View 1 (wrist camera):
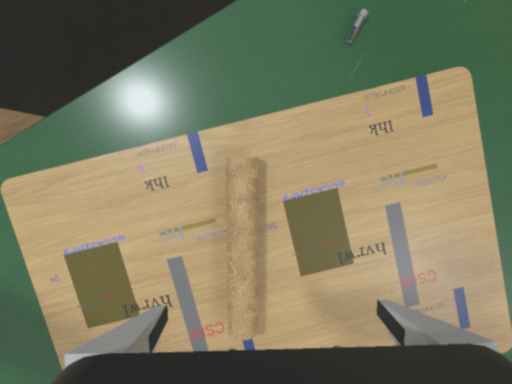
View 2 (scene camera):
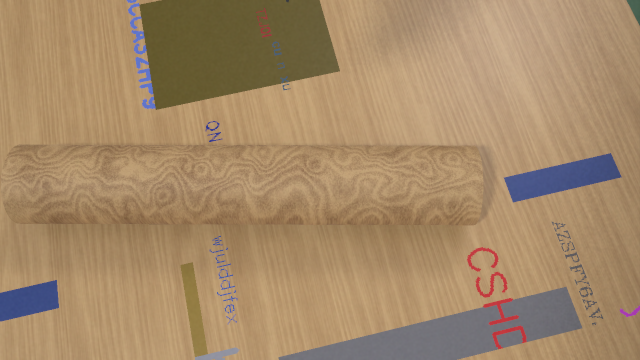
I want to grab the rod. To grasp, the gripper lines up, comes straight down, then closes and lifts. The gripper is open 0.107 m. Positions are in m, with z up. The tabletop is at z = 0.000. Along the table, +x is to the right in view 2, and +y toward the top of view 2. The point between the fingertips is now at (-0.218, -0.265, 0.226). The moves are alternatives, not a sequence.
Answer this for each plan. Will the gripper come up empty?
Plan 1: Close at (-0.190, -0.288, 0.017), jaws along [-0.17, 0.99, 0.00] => No.
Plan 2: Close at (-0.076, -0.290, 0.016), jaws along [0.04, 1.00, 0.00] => Yes.
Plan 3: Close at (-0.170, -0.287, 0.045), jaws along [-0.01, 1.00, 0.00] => Yes.
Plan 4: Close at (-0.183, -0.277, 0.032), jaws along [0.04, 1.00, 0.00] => Yes.
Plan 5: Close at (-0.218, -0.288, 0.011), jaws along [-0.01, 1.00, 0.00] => No.
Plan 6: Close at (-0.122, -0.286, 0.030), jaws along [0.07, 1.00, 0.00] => Yes.
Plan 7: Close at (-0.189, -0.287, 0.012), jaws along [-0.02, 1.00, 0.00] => No.
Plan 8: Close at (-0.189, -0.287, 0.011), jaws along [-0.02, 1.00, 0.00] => No.
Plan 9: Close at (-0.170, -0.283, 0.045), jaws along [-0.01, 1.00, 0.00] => Yes.
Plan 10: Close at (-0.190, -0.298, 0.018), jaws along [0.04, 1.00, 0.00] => No.
